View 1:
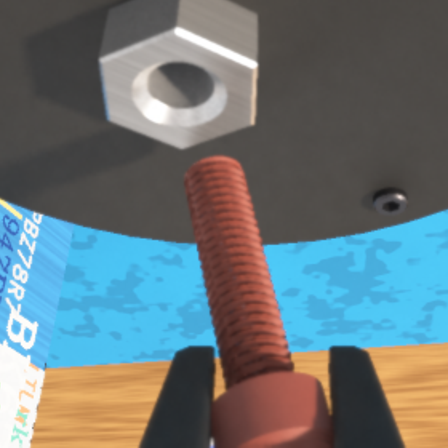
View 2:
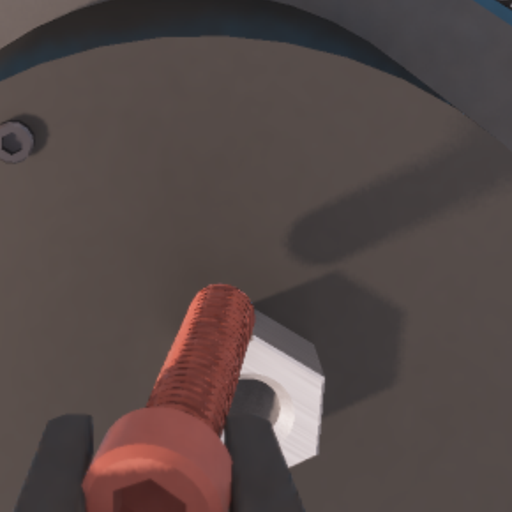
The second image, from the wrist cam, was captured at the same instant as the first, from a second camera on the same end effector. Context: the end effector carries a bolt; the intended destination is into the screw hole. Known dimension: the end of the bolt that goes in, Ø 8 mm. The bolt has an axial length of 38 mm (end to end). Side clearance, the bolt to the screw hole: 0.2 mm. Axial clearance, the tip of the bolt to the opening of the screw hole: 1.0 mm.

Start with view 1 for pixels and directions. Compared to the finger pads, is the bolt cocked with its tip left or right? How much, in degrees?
13 deg left
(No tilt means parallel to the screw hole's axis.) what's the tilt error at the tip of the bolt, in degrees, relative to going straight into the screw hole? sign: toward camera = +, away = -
-3°
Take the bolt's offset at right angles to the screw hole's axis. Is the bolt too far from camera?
Yes
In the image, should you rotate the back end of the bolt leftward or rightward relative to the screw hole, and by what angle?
Leftward, 13°
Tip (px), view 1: (213, 174)
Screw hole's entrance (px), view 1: (179, 95)
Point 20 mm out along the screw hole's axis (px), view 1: (164, 236)
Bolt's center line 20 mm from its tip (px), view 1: (243, 307)
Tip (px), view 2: (223, 312)
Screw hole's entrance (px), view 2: (248, 415)
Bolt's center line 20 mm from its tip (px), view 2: (190, 401)
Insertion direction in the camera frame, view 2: [0.00, -0.21, 0.98]
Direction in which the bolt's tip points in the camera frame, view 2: [0.23, -0.23, 0.95]
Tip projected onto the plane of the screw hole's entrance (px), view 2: (222, 309)
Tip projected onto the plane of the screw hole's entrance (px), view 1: (213, 168)
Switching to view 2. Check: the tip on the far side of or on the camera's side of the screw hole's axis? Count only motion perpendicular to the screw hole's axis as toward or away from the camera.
Camera's side
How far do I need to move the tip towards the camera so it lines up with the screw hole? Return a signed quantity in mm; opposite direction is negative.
-14.5
